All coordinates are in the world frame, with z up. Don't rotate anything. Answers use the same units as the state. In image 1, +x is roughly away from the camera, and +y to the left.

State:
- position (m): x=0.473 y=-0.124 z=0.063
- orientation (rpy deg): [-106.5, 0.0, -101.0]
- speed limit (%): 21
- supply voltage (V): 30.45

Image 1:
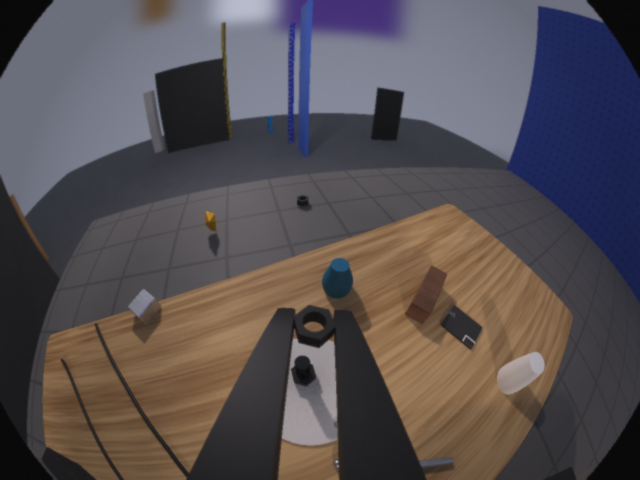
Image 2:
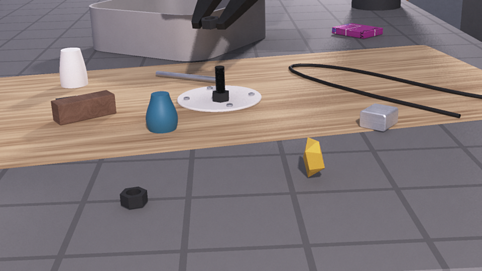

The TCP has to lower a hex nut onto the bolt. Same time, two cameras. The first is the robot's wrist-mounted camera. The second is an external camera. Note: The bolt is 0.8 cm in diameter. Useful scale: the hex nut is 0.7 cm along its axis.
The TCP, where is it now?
x=0.473 y=-0.124 z=0.063
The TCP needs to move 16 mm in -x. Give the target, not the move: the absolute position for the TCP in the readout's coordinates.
x=0.457 y=-0.124 z=0.063
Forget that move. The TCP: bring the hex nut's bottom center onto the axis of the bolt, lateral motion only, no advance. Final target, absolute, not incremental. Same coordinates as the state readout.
x=0.471 y=-0.119 z=0.063
